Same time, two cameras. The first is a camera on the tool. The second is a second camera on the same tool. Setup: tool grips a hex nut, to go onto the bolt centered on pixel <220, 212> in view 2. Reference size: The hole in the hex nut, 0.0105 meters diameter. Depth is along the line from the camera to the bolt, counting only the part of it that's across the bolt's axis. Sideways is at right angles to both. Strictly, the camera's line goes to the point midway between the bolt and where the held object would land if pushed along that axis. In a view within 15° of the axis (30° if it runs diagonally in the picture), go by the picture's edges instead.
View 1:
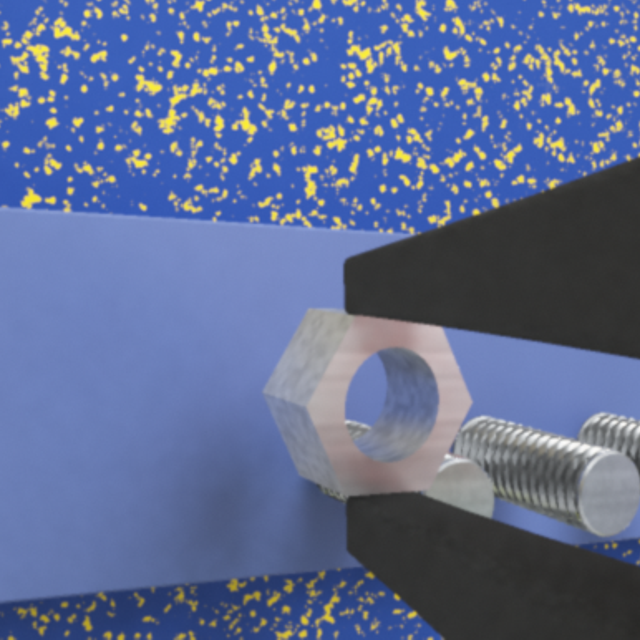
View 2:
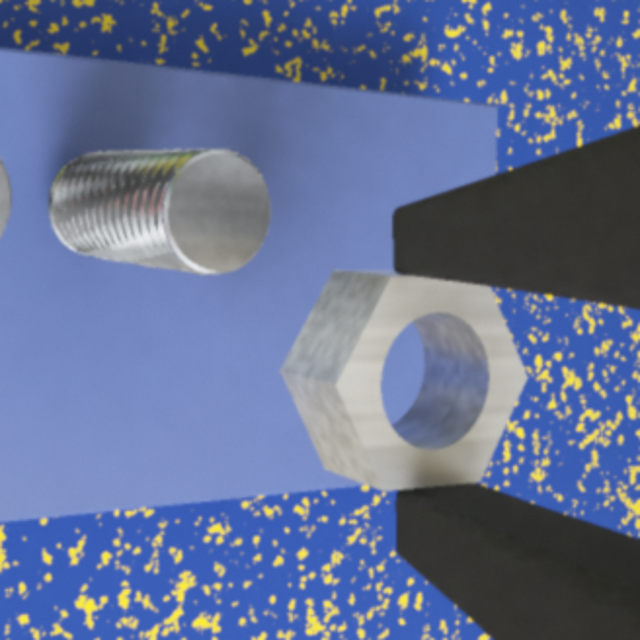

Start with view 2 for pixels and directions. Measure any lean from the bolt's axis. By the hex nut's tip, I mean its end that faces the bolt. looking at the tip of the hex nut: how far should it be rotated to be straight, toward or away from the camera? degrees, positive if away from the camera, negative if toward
-2°

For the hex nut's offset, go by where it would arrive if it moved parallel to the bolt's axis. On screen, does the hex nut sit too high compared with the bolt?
No

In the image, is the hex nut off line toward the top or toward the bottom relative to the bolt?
Toward the bottom

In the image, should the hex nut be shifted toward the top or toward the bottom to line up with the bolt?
Toward the top

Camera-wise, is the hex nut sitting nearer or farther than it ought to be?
farther

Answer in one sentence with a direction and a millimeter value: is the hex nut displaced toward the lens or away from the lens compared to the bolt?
It is displaced 16.6 mm away from the lens.

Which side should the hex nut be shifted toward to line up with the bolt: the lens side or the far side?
the lens side
